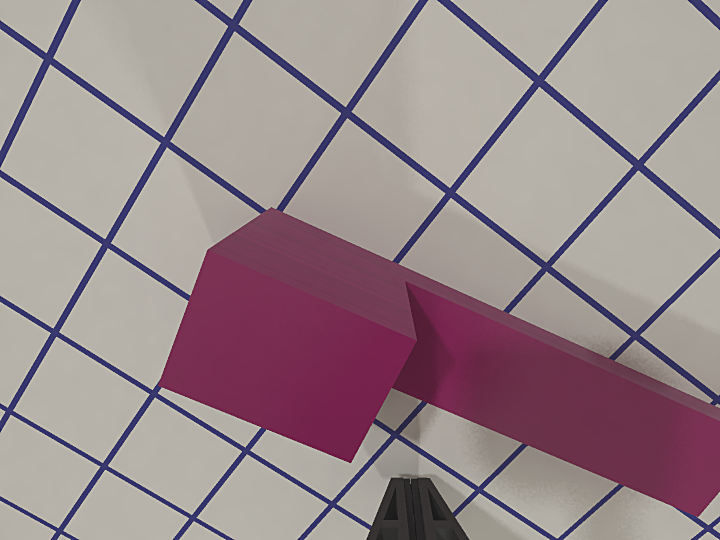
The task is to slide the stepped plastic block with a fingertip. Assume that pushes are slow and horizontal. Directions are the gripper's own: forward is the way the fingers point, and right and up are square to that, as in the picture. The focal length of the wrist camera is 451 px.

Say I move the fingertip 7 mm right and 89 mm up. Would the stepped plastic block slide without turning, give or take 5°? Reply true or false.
false

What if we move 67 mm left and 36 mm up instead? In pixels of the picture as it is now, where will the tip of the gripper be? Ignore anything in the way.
[185, 399]

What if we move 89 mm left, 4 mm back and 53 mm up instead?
[97, 355]
